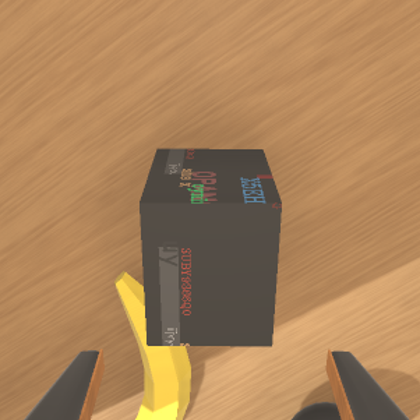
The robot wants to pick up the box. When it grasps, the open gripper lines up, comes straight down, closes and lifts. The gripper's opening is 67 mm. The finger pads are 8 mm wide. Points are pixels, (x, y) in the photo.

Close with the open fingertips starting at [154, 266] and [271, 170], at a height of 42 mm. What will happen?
A finger hits the box on the way in.
